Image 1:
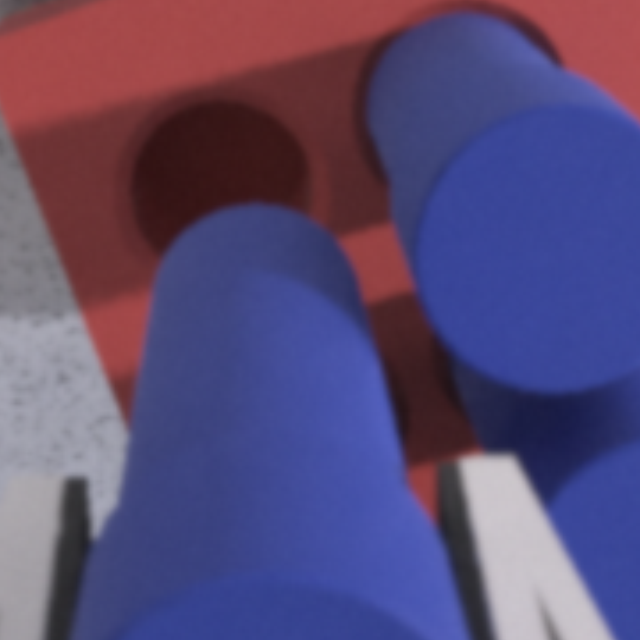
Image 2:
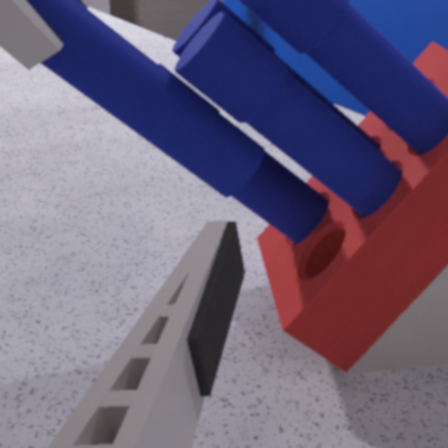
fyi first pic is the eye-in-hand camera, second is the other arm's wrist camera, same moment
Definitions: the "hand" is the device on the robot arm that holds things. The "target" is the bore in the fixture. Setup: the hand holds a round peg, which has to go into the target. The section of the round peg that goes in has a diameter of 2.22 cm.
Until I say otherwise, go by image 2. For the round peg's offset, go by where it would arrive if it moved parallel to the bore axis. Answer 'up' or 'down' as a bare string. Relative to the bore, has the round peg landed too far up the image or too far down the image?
up

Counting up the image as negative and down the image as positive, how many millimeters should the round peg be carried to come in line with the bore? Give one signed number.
+5.7 mm

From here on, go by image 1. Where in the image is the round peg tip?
(256,310)

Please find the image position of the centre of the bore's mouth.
(221,195)

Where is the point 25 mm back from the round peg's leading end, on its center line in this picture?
(259,373)

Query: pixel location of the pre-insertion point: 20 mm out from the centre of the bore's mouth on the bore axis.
(220,228)

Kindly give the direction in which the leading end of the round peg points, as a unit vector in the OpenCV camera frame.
[-0.01, -0.33, 0.94]

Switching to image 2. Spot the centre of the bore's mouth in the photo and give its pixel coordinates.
(321,250)

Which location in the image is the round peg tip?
(243,171)

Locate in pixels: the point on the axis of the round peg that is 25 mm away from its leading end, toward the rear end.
(185,127)

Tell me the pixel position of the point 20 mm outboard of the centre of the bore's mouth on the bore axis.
(280,219)

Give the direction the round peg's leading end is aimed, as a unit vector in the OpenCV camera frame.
[0.68, 0.56, 0.48]

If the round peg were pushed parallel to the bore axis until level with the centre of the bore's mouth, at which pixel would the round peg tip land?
(330,237)

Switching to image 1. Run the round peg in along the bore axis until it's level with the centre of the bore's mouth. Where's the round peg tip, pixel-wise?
(253,230)

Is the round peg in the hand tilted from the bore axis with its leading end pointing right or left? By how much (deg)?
0 degrees
